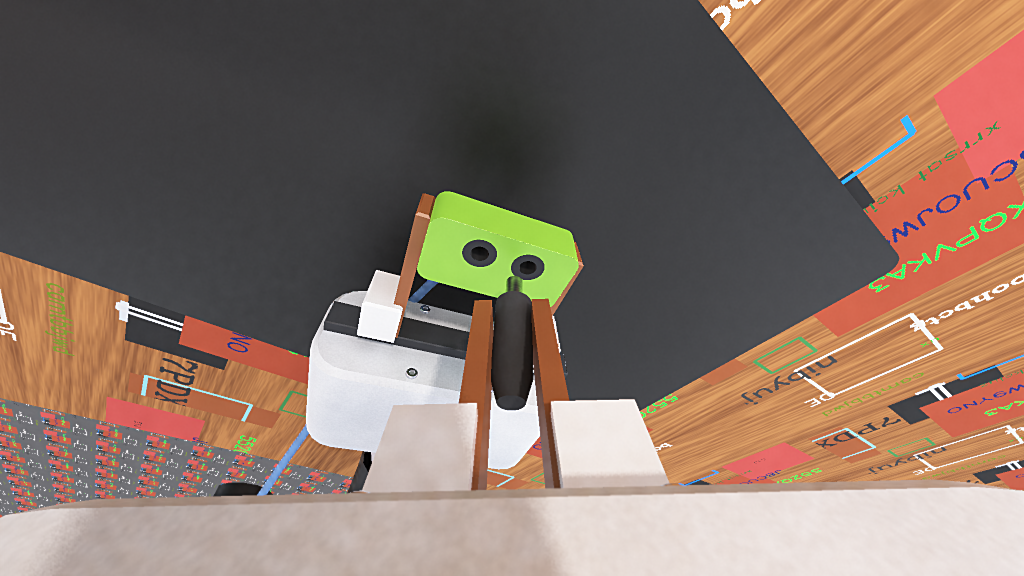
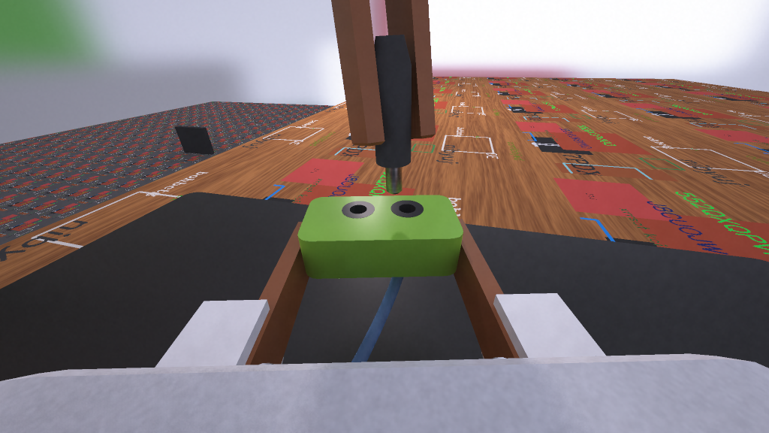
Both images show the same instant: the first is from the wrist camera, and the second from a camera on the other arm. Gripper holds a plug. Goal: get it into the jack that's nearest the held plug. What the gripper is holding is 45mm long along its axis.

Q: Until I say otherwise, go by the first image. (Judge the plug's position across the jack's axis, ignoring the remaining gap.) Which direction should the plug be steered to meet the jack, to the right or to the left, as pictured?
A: It should be steered to the right.
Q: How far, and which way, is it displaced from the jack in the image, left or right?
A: 4.7 mm left
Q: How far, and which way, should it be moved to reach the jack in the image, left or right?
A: 4.7 mm right
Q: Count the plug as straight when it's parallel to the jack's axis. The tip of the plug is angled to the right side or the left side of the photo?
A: It is angled to the right side.
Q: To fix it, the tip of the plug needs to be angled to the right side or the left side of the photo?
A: It needs to be angled to the left side.
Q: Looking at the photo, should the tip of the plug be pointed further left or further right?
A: It should be pointed further left.
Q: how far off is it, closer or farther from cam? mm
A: closer, 1.1 mm
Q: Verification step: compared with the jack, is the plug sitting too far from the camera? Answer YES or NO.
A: NO
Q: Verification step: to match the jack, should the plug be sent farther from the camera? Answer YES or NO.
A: YES
